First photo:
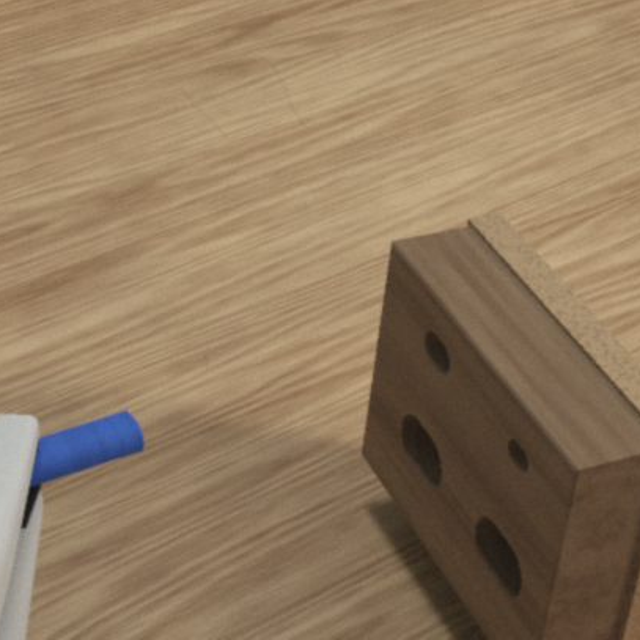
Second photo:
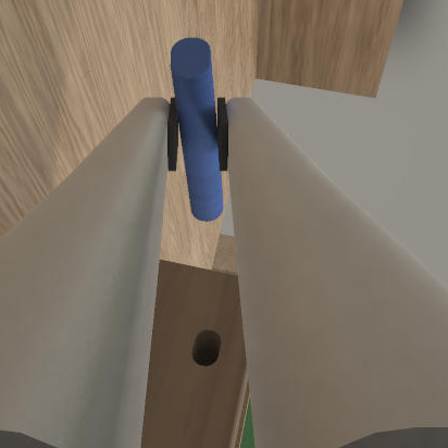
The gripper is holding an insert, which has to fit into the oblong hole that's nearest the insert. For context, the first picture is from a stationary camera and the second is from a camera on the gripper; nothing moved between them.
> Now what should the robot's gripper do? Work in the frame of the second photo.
Swing the insert's back end 4° right and 2° to the far side, pivoting on its tip. Turn it 14° clockwise, as seen from its back end. Move the insert 0.5 mm right and 3.0 mm to the far side. Then slide it straight in.
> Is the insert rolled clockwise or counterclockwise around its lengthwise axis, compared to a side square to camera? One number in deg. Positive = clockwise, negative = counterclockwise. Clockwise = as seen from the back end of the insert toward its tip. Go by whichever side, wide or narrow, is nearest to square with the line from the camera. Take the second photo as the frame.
+5
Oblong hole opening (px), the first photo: (437, 352)
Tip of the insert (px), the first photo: (134, 430)
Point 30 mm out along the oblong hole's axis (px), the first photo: (328, 377)
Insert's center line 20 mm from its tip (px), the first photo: (54, 456)
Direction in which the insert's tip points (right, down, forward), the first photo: [0.91, -0.22, 0.37]
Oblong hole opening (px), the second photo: (206, 347)
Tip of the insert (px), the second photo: (207, 201)
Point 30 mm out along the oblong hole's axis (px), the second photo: (207, 299)
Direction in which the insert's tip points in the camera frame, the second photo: [0.07, 0.68, 0.73]
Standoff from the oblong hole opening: 81.6 mm
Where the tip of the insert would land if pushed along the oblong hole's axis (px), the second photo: (204, 356)
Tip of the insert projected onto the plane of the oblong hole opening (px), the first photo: (443, 360)
